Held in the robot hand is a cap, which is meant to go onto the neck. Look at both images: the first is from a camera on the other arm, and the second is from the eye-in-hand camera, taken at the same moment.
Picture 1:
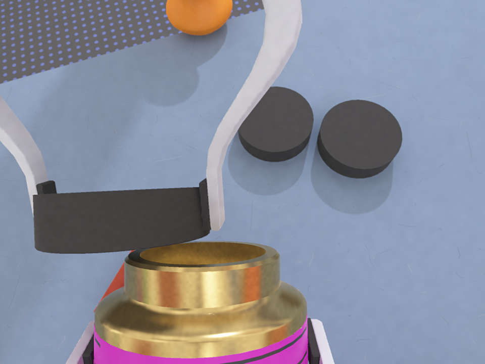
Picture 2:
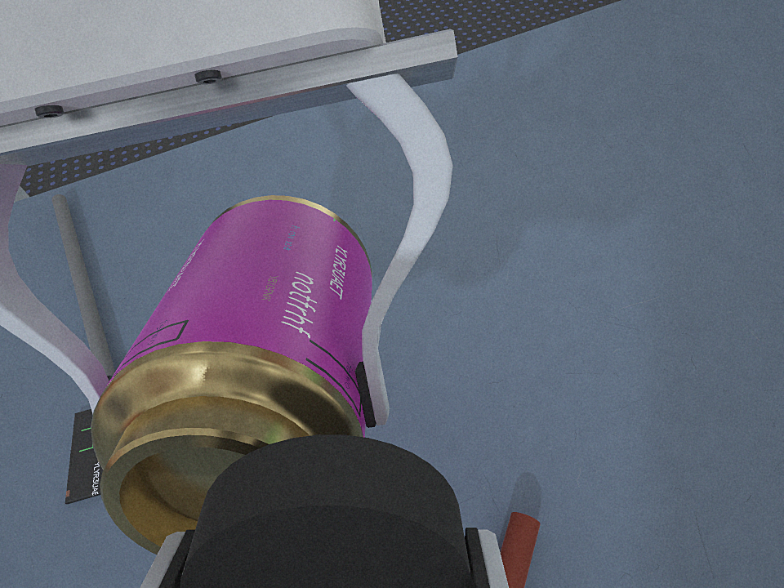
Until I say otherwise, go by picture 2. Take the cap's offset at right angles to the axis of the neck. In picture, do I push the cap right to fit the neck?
No

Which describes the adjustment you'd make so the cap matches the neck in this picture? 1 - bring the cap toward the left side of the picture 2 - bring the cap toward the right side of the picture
1

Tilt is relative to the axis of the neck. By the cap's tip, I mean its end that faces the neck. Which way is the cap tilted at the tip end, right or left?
Left

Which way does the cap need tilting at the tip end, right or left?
Right

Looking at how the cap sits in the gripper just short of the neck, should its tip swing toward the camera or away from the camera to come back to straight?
Its tip should swing 2° toward the camera.

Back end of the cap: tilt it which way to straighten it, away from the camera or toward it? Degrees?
Away from the camera, 2°

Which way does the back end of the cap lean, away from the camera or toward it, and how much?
Toward the camera, 2 degrees.
